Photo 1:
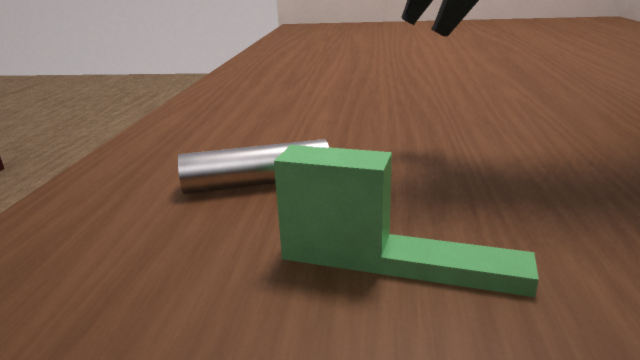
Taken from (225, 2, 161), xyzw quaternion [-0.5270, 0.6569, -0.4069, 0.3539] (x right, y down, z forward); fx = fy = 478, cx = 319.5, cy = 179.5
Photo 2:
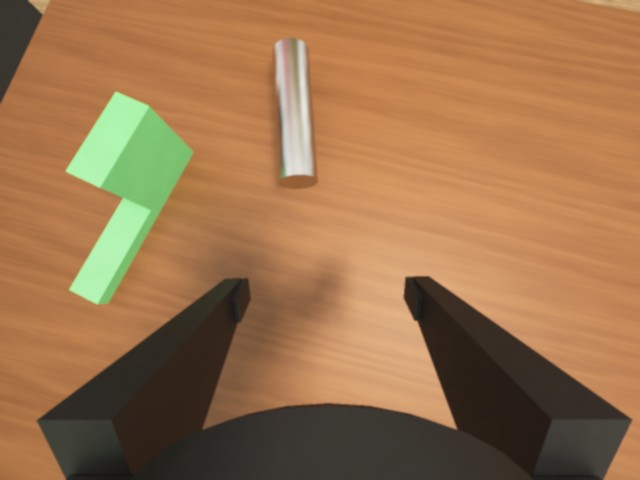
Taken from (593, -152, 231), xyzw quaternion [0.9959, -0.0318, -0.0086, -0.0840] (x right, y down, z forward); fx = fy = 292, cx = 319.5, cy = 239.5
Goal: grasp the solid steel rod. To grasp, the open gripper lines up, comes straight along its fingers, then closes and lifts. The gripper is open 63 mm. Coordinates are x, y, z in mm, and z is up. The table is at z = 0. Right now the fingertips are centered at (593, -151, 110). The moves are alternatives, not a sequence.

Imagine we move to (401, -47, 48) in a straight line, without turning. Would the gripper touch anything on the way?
Yes

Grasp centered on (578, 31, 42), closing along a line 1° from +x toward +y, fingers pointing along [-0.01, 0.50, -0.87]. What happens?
The fingers miss it, and close on air.

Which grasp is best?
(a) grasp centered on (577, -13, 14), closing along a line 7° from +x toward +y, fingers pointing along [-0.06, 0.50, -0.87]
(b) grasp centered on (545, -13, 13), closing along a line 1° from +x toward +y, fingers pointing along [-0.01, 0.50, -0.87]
(a)

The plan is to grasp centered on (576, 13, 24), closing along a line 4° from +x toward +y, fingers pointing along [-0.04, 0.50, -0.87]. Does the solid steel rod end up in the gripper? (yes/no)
no

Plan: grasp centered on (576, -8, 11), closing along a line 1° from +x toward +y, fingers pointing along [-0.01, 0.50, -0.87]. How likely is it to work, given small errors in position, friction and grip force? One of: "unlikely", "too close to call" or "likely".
likely

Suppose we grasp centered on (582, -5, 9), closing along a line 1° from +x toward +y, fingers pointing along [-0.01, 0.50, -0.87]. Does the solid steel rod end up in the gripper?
Yes

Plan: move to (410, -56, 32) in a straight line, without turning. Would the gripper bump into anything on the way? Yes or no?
Yes

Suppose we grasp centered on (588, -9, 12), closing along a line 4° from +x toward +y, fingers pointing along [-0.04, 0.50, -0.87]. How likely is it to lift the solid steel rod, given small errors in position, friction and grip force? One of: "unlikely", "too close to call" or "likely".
likely

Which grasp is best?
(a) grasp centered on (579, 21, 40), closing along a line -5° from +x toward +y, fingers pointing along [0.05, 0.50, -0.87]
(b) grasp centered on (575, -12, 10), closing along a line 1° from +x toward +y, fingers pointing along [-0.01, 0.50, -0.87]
(b)

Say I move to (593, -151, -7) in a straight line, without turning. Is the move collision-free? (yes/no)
no
